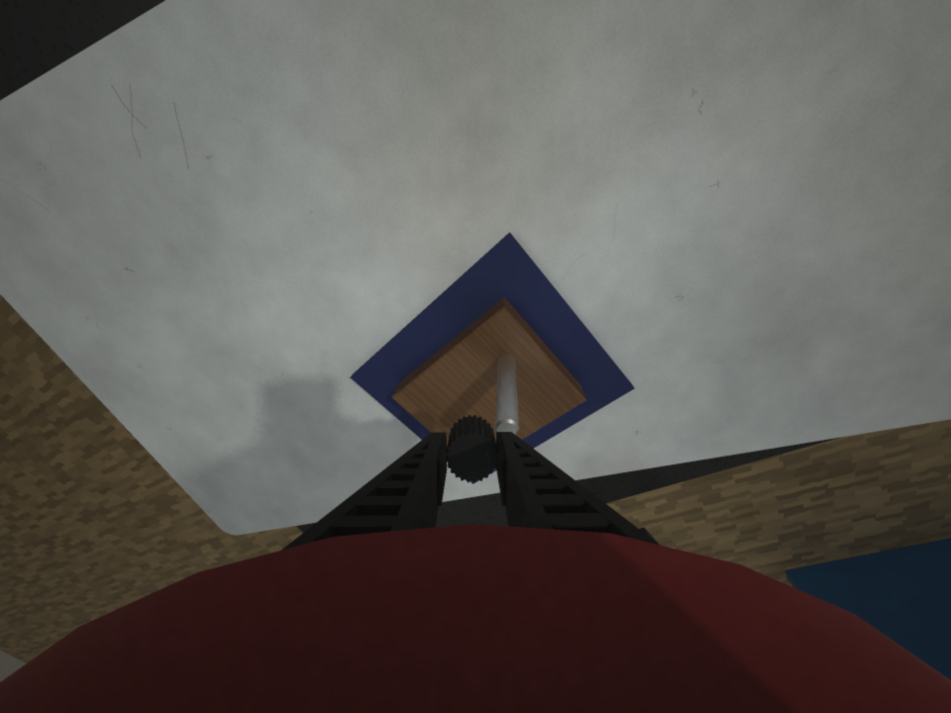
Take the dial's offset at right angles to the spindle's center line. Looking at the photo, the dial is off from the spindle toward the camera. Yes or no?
No

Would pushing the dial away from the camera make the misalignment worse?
Yes

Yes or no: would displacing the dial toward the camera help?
Yes

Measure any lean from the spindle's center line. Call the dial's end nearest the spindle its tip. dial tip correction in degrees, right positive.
4

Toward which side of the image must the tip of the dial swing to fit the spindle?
Right

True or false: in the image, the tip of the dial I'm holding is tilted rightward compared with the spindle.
False

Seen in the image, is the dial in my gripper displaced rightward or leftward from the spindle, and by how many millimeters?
Leftward, 13 mm

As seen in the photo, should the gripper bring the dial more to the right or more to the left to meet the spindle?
It should bring it more to the right.

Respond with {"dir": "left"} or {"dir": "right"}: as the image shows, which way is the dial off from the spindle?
{"dir": "left"}

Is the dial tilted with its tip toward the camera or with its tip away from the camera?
It's tilted 20° with its tip away from the camera.

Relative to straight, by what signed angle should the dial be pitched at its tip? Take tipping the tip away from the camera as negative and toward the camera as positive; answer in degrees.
+20°
